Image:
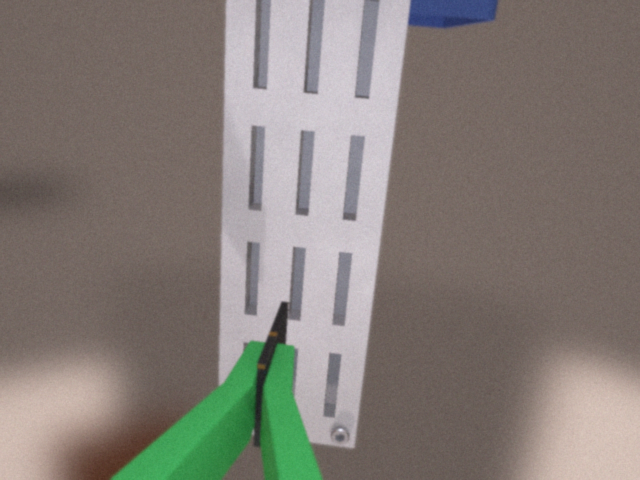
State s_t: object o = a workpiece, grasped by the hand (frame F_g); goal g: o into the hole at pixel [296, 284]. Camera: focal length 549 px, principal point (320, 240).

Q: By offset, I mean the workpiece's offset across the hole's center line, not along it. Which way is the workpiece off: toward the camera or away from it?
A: Away from the camera, 7 mm.
